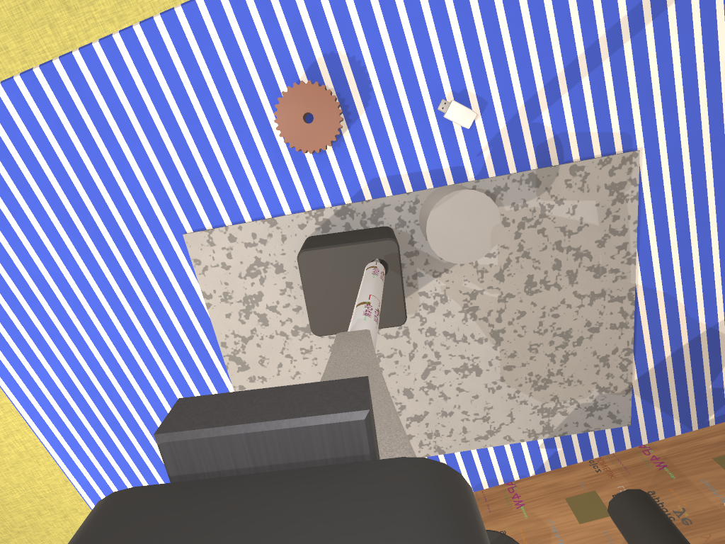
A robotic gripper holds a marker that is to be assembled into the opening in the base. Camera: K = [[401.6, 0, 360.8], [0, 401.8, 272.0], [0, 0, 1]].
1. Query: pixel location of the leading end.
[377, 259]

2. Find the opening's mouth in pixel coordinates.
[378, 268]

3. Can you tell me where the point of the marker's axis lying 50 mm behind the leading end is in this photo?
[372, 284]

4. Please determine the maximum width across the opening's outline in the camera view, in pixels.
21 px

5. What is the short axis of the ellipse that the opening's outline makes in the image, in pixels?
19 px

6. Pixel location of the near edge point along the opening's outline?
[376, 258]

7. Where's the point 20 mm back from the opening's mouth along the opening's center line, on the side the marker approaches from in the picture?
[379, 277]

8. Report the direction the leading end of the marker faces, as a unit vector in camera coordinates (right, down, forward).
[0.10, -0.33, 0.94]

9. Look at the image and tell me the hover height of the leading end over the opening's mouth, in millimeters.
16.0 mm

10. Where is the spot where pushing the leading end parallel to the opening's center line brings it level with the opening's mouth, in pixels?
[376, 253]

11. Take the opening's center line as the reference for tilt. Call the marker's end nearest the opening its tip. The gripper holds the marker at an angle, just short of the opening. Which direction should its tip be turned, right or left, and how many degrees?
Left, 6 degrees

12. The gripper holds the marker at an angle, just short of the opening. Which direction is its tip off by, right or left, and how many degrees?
Right, 6 degrees

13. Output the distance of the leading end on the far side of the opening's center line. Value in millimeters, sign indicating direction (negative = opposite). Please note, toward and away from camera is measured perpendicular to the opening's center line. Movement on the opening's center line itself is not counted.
-12.1

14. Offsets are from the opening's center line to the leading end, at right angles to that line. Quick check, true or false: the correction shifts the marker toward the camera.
False
